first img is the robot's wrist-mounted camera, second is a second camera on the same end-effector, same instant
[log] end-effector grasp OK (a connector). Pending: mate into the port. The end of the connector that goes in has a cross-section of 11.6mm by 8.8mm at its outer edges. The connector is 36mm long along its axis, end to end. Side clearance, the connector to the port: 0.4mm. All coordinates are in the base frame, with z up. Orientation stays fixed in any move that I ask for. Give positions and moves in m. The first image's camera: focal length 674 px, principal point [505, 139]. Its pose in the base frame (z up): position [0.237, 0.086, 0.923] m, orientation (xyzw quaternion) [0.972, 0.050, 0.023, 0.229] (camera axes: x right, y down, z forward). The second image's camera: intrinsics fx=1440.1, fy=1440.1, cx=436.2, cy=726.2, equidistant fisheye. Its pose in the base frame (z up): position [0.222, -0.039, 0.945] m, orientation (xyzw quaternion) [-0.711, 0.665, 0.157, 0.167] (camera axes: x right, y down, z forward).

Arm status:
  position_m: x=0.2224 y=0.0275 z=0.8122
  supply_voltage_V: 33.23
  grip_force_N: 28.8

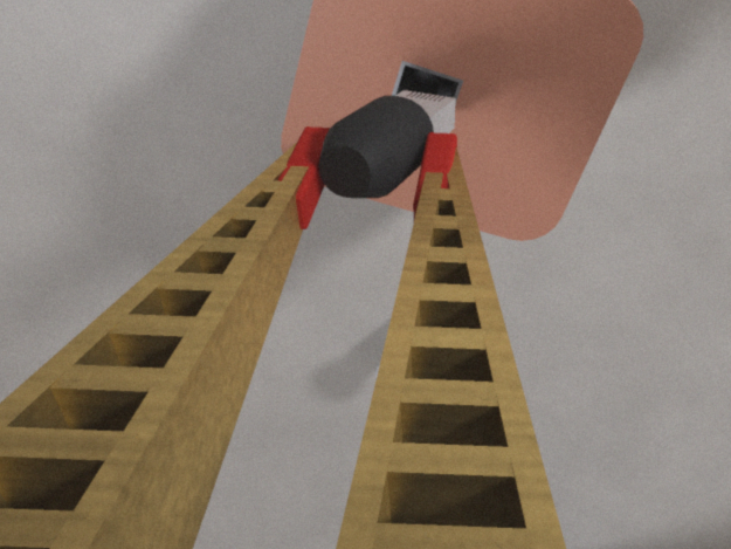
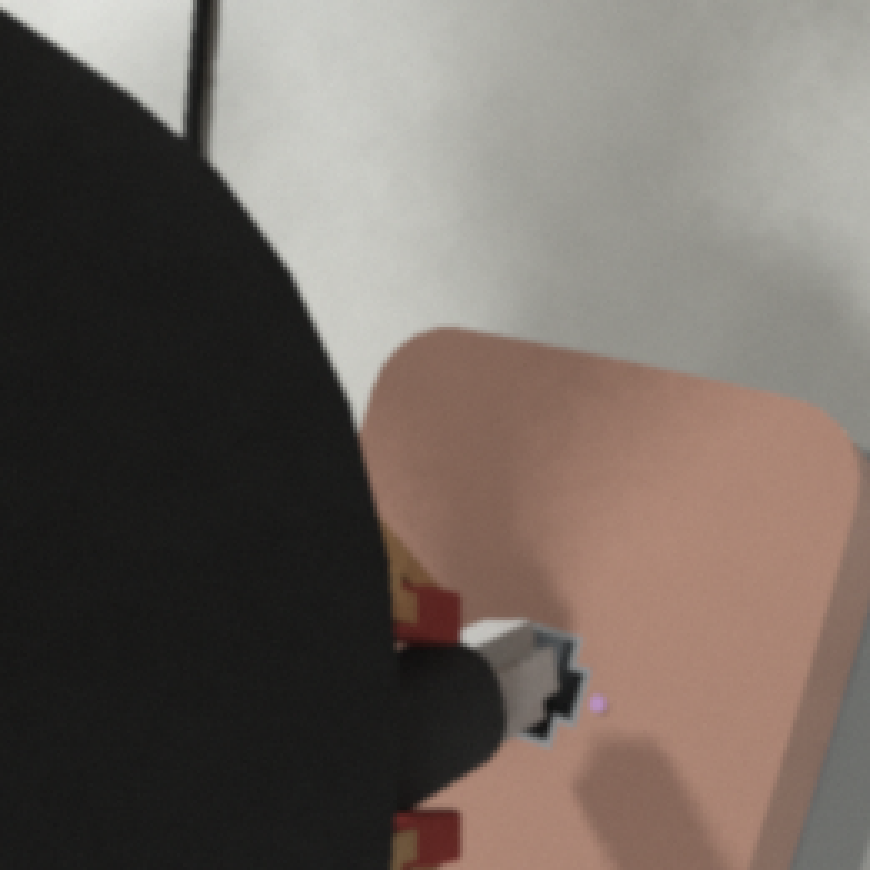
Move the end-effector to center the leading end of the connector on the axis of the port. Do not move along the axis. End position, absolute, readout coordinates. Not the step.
x=0.2212 y=0.0285 z=0.8122
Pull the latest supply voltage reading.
33.23 V
